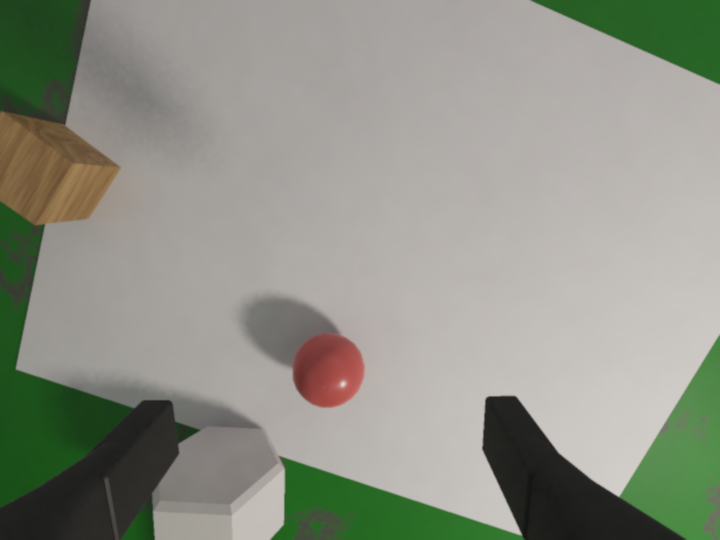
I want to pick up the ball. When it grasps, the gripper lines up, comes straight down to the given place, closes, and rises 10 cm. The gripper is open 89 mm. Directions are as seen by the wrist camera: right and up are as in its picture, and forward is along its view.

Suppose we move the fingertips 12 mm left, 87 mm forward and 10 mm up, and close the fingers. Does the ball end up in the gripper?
No

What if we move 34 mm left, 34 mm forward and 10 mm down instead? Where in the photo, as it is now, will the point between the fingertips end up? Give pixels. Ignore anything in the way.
(246, 415)

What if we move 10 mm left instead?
(296, 425)

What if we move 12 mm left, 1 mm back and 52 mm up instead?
(289, 245)

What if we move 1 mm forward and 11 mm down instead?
(330, 461)
